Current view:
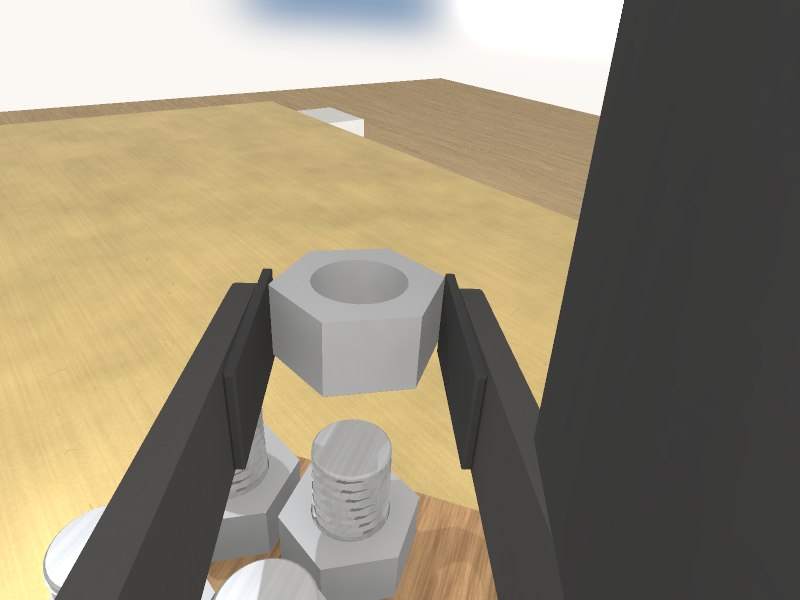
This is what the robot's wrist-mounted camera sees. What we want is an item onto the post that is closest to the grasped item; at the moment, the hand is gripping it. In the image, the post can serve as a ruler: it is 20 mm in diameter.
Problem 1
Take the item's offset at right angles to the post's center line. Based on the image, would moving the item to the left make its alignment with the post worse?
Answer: No
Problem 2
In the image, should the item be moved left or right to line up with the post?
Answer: Left
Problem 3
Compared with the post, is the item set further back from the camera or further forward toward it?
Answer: Further back
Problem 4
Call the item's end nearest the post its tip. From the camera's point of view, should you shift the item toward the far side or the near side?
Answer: The near side
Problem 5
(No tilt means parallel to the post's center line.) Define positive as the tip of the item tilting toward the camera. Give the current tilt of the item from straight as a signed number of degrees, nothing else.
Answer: 2.5
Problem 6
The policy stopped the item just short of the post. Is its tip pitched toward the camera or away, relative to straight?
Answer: Its tip is pitched toward the camera.
